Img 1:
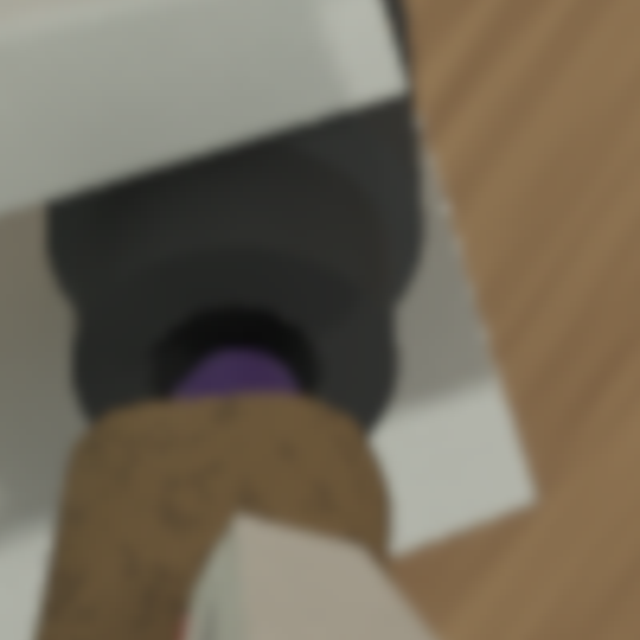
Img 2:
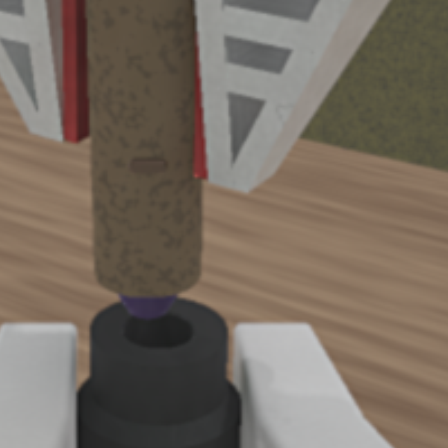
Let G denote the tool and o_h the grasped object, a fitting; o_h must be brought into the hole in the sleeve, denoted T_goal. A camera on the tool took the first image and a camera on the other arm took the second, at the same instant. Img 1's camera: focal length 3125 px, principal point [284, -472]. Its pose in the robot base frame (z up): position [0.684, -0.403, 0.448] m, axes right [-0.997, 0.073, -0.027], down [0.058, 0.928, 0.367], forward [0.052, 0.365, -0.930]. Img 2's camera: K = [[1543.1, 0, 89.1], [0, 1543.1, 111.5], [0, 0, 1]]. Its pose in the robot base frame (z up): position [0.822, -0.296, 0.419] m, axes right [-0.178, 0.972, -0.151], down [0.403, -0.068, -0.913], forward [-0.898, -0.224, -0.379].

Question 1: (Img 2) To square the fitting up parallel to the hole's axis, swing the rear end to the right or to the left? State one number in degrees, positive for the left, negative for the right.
-1
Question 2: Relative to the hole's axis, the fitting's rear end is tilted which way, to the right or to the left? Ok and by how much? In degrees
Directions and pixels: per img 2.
left, 1°
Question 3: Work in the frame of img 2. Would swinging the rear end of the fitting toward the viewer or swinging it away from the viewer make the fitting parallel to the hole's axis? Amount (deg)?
away, 6°
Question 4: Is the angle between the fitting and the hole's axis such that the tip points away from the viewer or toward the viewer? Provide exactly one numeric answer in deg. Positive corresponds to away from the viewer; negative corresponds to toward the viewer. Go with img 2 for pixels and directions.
+6
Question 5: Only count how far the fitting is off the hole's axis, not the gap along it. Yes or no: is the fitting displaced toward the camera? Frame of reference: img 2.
No
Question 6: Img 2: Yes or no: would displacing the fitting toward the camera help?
Yes
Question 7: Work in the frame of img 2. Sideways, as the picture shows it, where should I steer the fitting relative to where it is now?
Further right
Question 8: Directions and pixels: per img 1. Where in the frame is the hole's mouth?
[234, 371]
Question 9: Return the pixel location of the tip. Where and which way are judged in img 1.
[244, 389]
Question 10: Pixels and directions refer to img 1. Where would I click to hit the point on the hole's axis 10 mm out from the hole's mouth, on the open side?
[235, 561]
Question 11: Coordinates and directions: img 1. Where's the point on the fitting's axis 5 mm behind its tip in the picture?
[230, 484]
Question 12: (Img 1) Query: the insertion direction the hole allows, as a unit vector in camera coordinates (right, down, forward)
[-0.01, -0.49, 0.87]
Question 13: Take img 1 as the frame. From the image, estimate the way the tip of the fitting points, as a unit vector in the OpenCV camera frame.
[0.09, -0.50, 0.86]
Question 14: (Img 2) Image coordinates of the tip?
[147, 306]
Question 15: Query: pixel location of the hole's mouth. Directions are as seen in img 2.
[158, 329]
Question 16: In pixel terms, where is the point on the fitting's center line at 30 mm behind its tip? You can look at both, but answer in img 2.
[145, 24]
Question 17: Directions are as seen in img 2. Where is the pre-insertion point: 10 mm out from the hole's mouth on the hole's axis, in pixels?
[159, 236]
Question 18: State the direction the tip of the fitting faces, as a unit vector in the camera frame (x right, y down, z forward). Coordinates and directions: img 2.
[0.02, 0.88, 0.47]
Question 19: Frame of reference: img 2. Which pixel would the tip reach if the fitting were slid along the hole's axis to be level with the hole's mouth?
[147, 326]
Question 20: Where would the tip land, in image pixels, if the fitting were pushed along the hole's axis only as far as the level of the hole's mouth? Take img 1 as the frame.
[243, 350]
